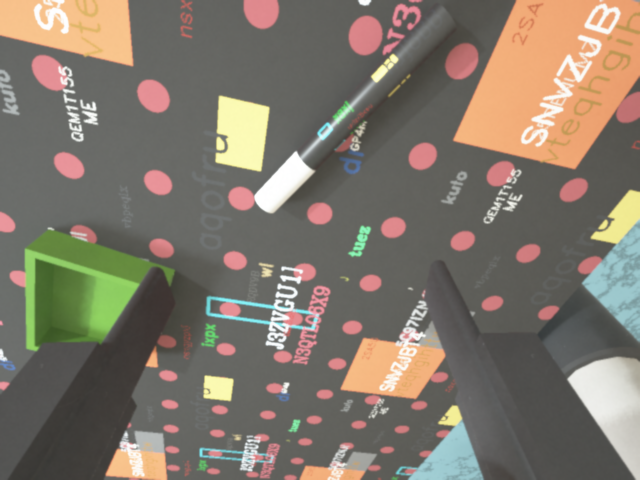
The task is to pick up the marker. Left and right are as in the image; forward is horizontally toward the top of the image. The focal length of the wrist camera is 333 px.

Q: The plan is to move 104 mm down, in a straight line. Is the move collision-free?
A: No

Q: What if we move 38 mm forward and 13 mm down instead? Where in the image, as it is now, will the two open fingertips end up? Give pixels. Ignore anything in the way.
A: (157, 191) and (435, 185)

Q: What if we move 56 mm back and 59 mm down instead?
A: (224, 289) and (386, 285)

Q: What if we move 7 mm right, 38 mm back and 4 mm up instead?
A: (202, 353) and (428, 348)

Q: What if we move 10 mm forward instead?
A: (163, 267) and (431, 261)
